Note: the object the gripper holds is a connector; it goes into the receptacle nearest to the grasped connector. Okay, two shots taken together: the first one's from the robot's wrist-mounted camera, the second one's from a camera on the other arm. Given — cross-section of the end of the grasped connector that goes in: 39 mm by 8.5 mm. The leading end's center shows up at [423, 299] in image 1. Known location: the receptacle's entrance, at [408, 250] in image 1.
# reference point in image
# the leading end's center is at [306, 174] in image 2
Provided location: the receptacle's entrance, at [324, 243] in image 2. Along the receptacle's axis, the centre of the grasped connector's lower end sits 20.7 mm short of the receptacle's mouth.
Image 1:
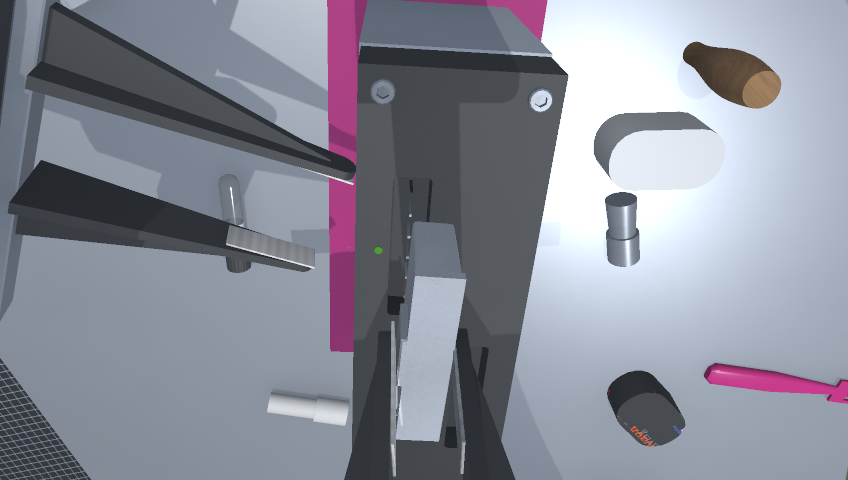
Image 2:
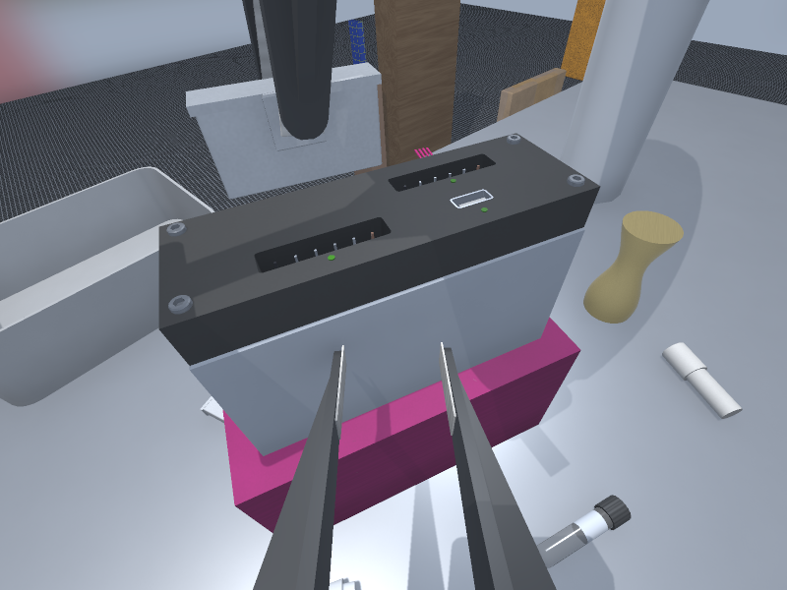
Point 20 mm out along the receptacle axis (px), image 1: [410, 297]
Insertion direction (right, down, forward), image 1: [-0.05, -0.50, 0.87]
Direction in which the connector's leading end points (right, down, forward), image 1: [-0.04, -0.51, 0.86]
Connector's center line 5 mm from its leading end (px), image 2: [302, 155]
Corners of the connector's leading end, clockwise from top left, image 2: [226, 182], [372, 151], [382, 165], [229, 200]
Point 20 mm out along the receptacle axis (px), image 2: [309, 181]
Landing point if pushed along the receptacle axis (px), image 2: [321, 237]
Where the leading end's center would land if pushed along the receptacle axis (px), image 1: [419, 251]

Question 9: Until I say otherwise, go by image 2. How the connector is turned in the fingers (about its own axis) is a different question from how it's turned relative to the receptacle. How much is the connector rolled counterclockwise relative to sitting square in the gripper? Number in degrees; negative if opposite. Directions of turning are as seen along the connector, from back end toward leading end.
-6.8

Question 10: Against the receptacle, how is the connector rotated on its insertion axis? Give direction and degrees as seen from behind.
Clockwise 2.2°

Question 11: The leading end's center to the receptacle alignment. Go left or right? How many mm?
0.4 mm right

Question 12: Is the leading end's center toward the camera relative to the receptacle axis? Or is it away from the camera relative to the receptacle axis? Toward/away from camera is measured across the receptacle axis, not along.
Away

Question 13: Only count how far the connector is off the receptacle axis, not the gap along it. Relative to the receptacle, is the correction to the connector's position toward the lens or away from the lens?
Toward the lens

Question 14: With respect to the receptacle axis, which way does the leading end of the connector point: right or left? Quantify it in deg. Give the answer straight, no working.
0.6° left

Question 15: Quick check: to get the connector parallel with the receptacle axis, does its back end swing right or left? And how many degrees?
0.6° left

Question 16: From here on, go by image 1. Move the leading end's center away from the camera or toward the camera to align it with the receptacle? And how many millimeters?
0.3 mm toward

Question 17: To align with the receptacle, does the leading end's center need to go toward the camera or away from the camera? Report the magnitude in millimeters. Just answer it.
0.3 mm toward
